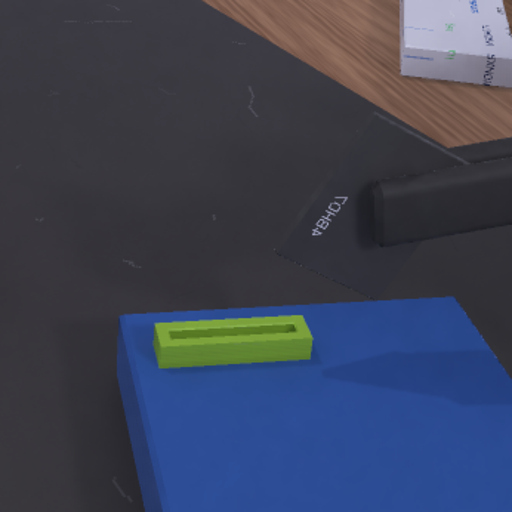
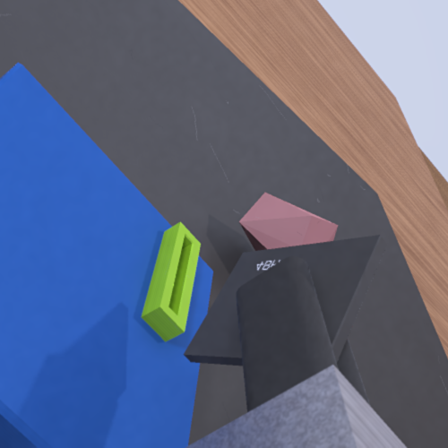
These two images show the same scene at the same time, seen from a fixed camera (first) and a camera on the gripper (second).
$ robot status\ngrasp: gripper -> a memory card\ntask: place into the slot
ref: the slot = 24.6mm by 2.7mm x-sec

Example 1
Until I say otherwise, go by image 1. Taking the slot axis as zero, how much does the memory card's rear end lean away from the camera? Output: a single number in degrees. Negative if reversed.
11

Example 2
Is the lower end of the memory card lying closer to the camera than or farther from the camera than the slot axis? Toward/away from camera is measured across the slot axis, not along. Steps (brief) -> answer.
Image 1: leading end at (325, 275), slot at (233, 330)
Image 2: leading end at (217, 304), slot at (182, 272)
Let g be the gap along the axis, d the offset away from image 1's camera, and s the offset to the right in image 1
s ≈ 16.2 mm
In image 1 it looks 12.2 mm out along the axis: 0.81 g + 0.58 d - 0.03 s = 12.2
In image 2 it looks 8.3 mm across the axis (down is positive): 0.99 d + 0.17 s = 8.3
Solving: g = 11.7 mm, d = 5.6 mm
Answer: Farther

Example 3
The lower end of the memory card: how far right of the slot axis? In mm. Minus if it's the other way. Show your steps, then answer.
Leading end at (325, 275), slot at (233, 330)
Gap along the axis ≈ 11.4 mm
Pushed straight in, it lands at (319, 324)
Its miss has a component of 84.7 px right
Scale that way ≈ 5.23 px/mm
Offset = 84.7 / 5.23 = 16.2 mm
Answer: 16.2
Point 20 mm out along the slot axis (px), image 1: (241, 241)
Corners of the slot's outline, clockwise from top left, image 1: (168, 329), (293, 322), (297, 331), (171, 338)
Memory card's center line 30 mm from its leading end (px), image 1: (418, 148)
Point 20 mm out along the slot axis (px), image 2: (257, 229)
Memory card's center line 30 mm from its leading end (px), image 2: (348, 299)
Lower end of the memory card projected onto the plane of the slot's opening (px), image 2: (171, 329)

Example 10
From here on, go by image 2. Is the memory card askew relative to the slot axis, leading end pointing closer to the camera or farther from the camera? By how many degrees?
Farther, 25°

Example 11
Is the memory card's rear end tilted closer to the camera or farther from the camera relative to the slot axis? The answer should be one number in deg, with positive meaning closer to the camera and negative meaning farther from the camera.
25

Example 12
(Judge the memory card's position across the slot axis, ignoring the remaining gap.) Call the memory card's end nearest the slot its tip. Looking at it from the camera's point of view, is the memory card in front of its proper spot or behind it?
front

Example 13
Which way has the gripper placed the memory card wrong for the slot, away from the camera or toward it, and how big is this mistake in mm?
Toward the camera, 14.7 mm.
